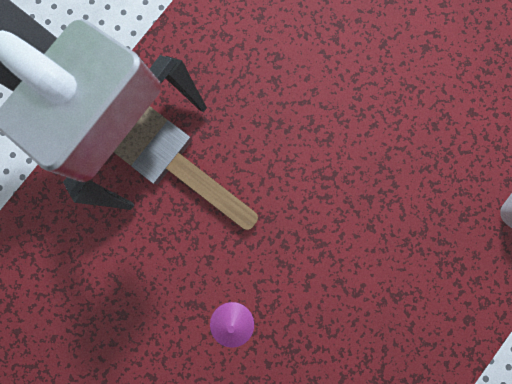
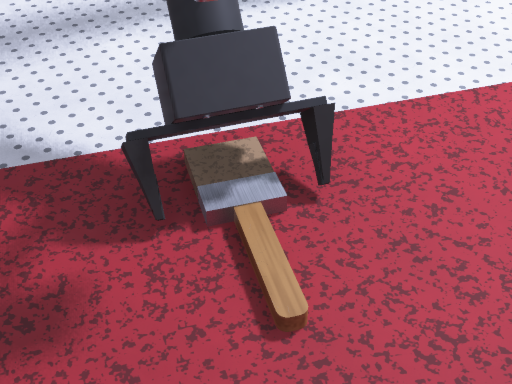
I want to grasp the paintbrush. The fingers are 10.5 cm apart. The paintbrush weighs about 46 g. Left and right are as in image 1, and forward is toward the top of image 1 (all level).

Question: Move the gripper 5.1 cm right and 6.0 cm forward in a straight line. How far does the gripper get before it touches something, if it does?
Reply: About 2.7 cm
